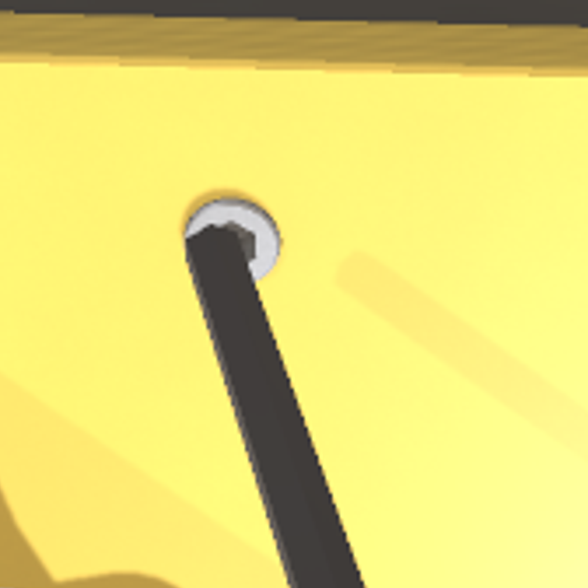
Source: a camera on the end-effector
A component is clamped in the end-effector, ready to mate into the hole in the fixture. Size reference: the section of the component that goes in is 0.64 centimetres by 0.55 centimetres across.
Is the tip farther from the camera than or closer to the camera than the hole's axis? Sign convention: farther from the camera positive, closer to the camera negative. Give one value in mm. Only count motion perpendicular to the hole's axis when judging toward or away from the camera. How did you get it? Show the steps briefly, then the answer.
Tip at (210, 244), hole at (231, 245)
Gap along the axis ≈ 16.2 mm
Pushed straight in, it lands at (229, 175)
Its miss has a component of 67.3 px closer to the camera
Scale that way ≈ 7.45 px/mm
Offset = 67.3 / 7.45 = 9.0 mm
=> -9.0

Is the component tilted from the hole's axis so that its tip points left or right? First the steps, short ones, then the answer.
Tip at (210, 244)
30 mm back along its center line: (278, 445)
If it were straight, that would be at (165, 408)
The difference has a component of 119.6 px right
At about 10.97 px/mm, that's 119.6 / 10.97 = 10.9 mm
Its back end leans asin(10.9 / 30) = 21° that way, so its tip points left
=> left

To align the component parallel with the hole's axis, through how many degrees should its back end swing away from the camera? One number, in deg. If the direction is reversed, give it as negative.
-6

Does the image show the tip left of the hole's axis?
yes

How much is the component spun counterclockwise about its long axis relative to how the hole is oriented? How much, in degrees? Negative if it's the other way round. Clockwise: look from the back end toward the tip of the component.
0

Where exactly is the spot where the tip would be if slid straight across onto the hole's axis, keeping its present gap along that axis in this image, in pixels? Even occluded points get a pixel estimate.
(213, 318)
